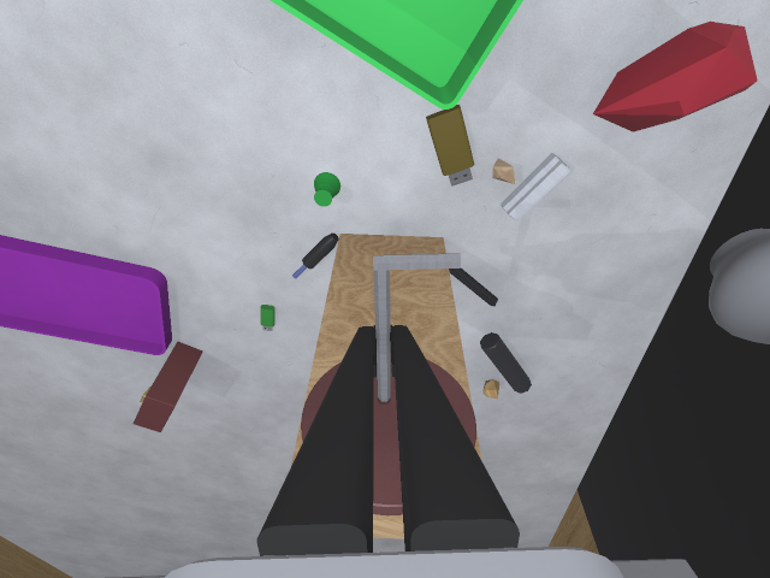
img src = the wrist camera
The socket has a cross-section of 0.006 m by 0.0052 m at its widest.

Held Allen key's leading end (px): (384, 397)
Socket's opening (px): (384, 399)
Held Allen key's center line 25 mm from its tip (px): (383, 358)
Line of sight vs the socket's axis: 36°
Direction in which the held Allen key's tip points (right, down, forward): [0.01, 0.78, 0.63]
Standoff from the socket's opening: 1.4 mm
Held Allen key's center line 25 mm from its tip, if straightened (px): (386, 358)
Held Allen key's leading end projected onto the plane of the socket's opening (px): (384, 399)

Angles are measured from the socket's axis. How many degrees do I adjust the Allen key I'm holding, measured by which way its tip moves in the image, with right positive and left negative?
-2°

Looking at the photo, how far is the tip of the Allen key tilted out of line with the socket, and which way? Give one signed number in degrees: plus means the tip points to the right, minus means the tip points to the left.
2°
